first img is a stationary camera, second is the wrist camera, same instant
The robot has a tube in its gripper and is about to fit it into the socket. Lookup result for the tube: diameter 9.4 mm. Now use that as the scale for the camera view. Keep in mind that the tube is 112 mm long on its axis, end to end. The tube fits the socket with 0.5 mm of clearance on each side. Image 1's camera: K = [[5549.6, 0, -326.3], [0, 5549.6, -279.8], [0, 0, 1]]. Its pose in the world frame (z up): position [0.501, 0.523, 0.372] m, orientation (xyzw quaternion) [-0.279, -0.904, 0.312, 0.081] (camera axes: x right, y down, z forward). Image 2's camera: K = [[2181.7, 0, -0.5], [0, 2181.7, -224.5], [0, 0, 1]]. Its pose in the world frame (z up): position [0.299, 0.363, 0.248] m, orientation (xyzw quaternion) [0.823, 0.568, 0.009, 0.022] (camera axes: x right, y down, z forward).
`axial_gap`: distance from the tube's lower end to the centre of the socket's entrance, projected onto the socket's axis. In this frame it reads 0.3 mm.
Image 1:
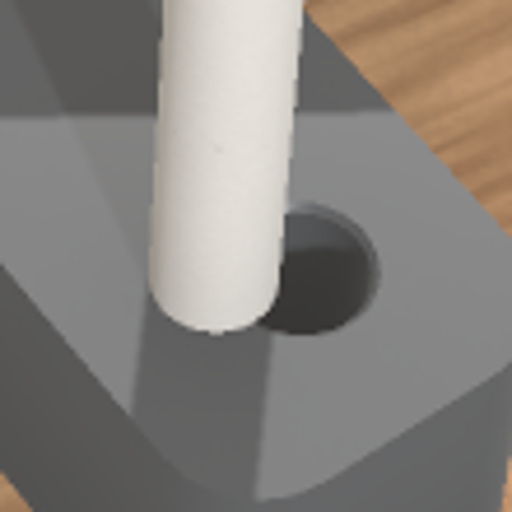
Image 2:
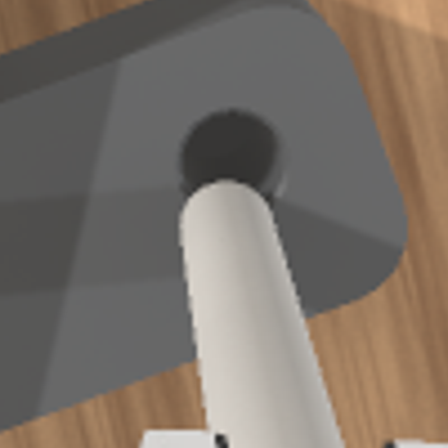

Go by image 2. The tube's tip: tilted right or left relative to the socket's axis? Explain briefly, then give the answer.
Tip at (226,227)
50 mm back along its center line: (262,388)
If it were straight, that would be at (286,389)
The difference has a component of 23.4 px left
At about 12.79 px/mm, that's 23.4 / 12.79 = 1.8 mm
Its tail end leans asin(1.8 / 50) = 2° that way, so its tip points right
Final answer: Right
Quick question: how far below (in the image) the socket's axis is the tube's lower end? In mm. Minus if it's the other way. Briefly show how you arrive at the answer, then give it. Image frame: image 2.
Tip at (226,227), socket at (233,165)
Gap along the axis ≈ 0.3 mm
Pushed straight in, it lands at (226,226)
Its miss has a component of 61.6 px down in the image
Scale that way ≈ 9.78 px/mm
Offset = 61.6 / 9.78 = 6.3 mm
Final answer: 6.3
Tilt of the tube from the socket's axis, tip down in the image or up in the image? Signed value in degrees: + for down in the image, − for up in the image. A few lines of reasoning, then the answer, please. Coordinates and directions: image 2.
Tip at (226,227)
50 mm back along its center line: (262,388)
If it were straight, that would be at (286,389)
The difference has a component of 1.4 px up in the image
At about 12.59 px/mm, that's 1.4 / 12.59 = 0.1 mm
Its tail end leans asin(0.1 / 50) = 0° that way
Final answer: 0
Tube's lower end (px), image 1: (213,277)
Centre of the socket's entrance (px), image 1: (299,269)
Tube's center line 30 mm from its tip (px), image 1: (231,30)
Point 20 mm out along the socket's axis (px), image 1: (317,116)
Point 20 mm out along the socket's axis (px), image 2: (254,214)
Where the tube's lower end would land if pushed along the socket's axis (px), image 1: (213,279)
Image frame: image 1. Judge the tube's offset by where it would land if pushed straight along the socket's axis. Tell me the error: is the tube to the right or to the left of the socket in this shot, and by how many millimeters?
To the left, 6.1 millimeters
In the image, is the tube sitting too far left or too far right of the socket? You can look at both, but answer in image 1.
Left
